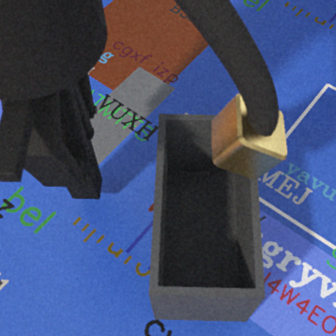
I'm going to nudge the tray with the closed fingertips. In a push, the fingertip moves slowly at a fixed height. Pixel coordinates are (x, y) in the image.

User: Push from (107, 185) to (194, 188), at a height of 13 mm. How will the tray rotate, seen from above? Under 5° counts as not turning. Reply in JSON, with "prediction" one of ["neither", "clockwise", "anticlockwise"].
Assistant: {"prediction": "clockwise"}
